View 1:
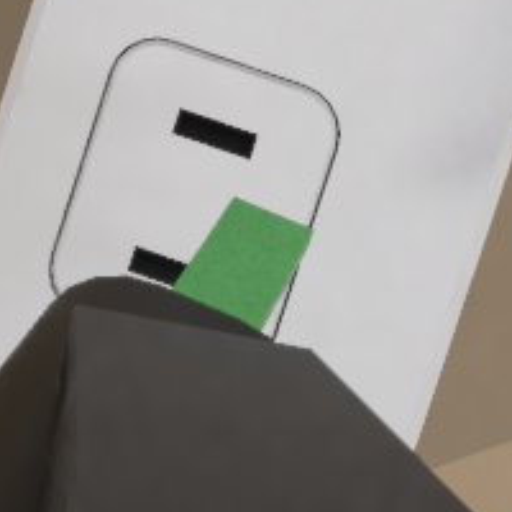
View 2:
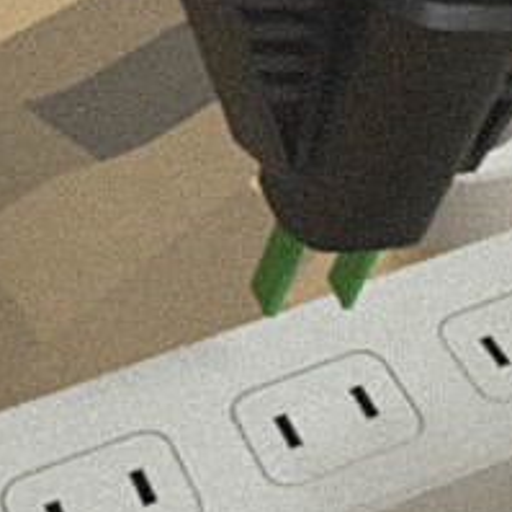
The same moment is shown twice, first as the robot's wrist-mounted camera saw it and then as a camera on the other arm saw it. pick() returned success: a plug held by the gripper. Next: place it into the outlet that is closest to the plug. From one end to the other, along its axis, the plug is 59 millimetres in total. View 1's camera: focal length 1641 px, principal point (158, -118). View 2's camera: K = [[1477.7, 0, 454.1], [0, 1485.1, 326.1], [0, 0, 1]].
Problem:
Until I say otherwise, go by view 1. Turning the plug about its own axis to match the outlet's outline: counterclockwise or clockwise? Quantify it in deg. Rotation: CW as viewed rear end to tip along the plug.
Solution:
0°

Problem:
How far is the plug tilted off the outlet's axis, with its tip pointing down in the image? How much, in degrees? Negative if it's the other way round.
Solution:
-16

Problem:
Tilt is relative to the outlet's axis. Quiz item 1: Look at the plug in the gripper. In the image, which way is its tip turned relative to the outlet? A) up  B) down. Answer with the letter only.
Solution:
A

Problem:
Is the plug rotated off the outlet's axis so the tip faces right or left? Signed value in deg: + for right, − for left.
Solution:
14

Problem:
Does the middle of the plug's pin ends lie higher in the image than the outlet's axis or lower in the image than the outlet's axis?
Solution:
lower

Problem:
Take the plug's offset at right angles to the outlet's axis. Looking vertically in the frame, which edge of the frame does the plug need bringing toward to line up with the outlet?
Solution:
The top edge

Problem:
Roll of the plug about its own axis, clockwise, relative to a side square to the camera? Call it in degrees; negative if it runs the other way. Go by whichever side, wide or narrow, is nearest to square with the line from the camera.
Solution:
-11
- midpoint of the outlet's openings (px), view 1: (192, 203)
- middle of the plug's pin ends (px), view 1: (251, 288)
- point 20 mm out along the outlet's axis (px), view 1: (164, 260)
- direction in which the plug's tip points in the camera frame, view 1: [0.35, -0.29, 0.89]
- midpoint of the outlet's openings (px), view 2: (326, 416)
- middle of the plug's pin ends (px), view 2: (300, 299)
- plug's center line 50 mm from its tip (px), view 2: (422, 24)
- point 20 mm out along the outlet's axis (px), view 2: (318, 324)
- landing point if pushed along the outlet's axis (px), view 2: (308, 386)
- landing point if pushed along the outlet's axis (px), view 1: (267, 229)

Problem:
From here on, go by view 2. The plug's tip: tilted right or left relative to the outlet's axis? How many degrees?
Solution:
left, 21°
